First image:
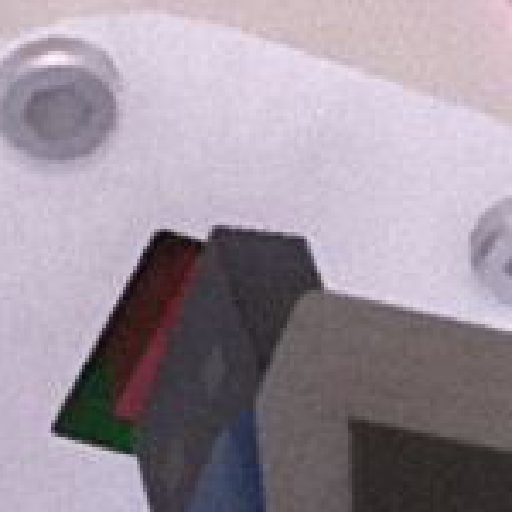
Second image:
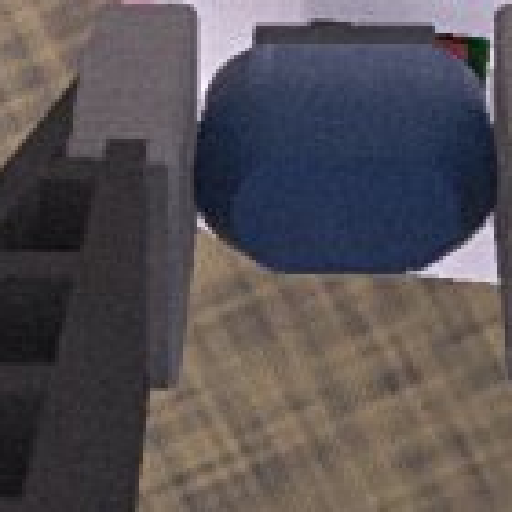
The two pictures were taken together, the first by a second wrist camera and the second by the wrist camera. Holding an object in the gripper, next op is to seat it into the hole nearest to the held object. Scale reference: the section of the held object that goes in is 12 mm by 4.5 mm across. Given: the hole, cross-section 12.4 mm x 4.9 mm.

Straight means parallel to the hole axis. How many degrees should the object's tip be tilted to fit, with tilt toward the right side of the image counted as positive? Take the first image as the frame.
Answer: 6°

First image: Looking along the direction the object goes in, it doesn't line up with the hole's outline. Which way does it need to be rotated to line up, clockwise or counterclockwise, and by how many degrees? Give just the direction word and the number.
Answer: clockwise 6

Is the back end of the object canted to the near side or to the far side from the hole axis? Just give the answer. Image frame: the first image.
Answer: Far side

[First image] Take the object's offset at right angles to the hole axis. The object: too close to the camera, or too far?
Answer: Too close

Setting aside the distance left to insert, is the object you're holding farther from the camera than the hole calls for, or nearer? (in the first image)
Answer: Nearer
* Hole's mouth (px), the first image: (150, 346)
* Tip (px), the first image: (215, 334)
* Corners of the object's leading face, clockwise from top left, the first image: (211, 220), (307, 232), (220, 442), (126, 433)
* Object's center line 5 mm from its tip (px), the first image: (240, 413)
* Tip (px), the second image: (344, 56)
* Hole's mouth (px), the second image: (396, 63)
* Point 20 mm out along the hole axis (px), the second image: (402, 202)
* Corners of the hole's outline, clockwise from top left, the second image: (308, 18), (492, 38), (483, 107), (300, 88)
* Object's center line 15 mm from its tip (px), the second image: (345, 130)
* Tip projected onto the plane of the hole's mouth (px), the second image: (344, 39)
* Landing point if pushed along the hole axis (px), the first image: (209, 293)

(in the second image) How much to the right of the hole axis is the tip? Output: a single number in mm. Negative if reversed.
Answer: -3.4

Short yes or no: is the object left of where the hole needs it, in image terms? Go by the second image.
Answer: Yes
